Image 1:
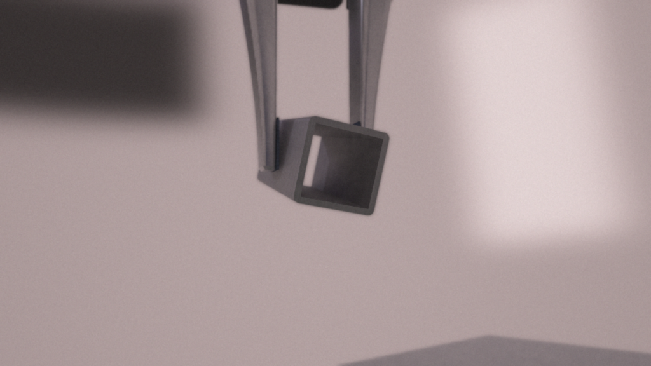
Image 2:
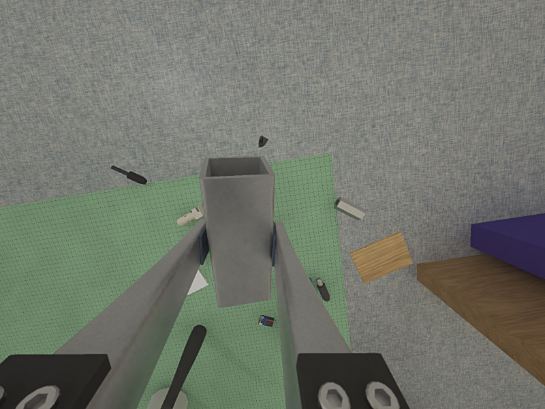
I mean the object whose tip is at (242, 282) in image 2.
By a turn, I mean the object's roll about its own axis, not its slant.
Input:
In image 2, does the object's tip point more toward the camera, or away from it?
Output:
Away
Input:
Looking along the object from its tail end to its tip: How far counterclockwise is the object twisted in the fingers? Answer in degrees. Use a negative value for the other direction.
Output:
10
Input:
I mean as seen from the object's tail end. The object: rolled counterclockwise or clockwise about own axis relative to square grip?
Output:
Counterclockwise
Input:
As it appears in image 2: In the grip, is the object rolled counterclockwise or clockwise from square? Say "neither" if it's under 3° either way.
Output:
Counterclockwise
